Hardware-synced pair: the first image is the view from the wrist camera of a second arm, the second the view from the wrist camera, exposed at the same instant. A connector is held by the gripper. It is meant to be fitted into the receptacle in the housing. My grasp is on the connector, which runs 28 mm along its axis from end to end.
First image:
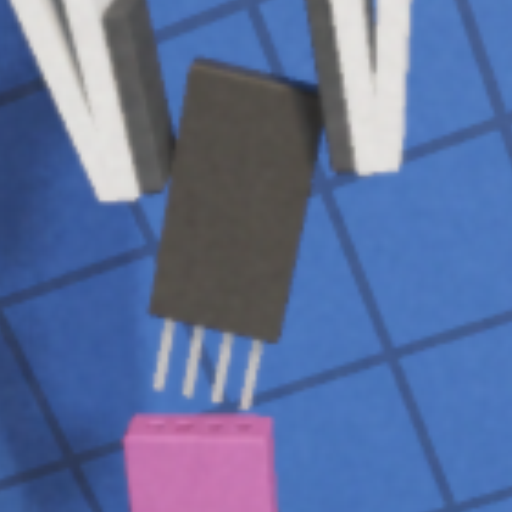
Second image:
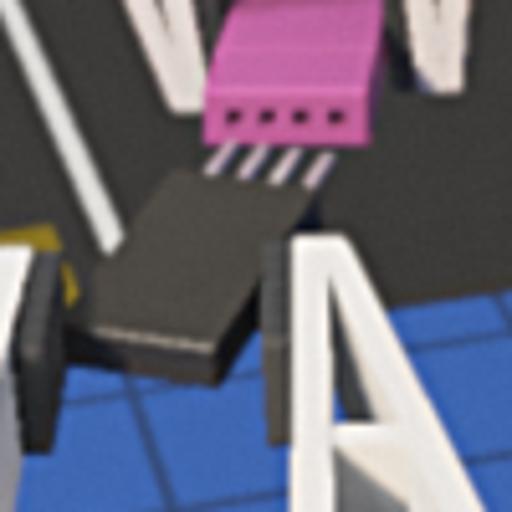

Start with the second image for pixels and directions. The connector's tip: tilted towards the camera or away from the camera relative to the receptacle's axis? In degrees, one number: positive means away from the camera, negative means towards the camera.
-8
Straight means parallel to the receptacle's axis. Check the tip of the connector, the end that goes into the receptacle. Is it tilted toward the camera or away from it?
Toward the camera
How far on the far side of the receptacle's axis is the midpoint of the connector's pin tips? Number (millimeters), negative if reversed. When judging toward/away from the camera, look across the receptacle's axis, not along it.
1.8
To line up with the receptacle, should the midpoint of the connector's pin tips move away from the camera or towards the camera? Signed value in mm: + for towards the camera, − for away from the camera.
1.8
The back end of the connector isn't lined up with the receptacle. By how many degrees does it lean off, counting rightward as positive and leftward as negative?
-11°
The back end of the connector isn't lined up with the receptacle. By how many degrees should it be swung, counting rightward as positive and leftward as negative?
+11°
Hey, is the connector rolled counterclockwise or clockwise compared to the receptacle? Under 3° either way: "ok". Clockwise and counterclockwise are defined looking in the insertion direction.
ok
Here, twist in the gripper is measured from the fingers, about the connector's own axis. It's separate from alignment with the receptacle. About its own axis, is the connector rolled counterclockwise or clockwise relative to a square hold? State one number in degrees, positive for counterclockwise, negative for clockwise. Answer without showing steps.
1
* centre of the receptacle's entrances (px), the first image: (198, 425)
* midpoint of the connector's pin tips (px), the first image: (202, 397)
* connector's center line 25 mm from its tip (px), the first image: (255, 111)
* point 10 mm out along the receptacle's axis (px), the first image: (189, 317)
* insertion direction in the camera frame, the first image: [0.02, 0.84, 0.55]
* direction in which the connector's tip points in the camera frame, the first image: [-0.21, 0.85, 0.48]
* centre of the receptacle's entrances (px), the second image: (285, 119)
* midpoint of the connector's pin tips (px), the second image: (281, 151)
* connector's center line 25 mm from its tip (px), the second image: (152, 334)
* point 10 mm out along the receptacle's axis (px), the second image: (269, 178)
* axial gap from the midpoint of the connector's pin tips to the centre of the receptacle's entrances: 1.8 mm
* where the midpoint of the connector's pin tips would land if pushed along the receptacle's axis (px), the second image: (284, 140)
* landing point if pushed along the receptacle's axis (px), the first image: (203, 416)
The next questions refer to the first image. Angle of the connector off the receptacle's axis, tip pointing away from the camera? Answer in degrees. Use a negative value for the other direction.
-2
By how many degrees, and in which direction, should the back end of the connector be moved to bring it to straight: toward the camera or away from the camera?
2°, toward the camera
